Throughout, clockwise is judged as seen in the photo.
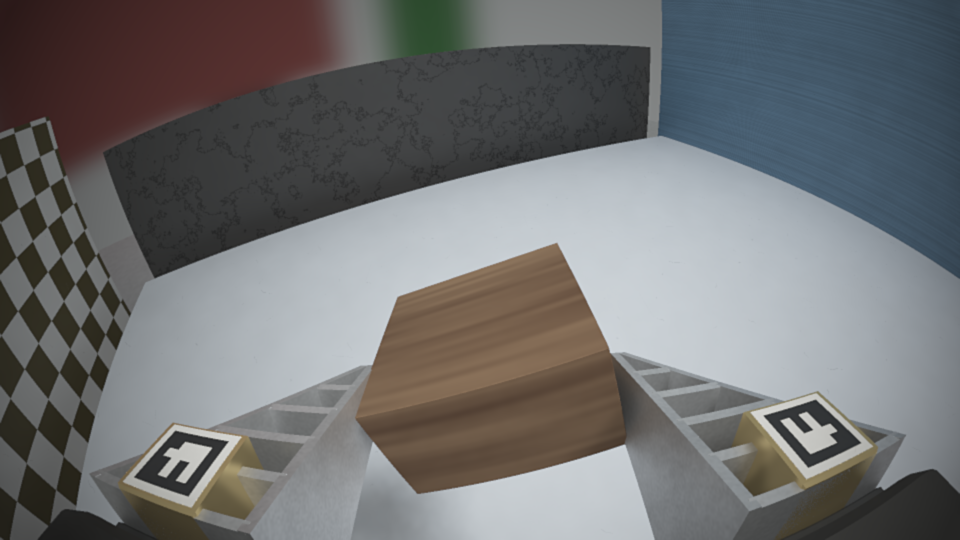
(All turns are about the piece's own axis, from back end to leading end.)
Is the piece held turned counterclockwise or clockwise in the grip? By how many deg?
counterclockwise, 17 degrees
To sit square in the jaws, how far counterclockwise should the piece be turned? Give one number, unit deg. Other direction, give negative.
-17
